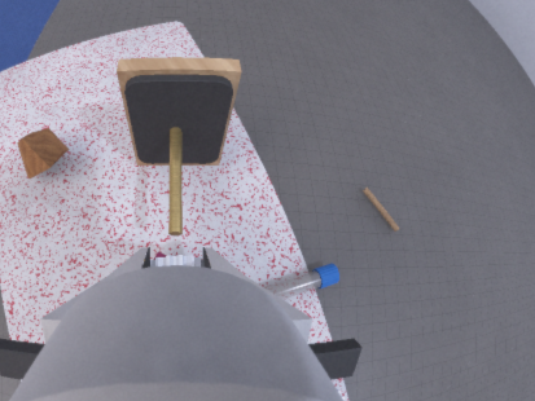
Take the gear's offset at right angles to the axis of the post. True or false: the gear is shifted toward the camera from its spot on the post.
False
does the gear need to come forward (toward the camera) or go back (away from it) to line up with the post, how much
forward, 10.6 mm
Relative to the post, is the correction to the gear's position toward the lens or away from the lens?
Toward the lens
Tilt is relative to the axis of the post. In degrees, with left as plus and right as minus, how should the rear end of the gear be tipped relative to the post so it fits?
+3°
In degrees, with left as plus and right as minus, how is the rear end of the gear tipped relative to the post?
-3°
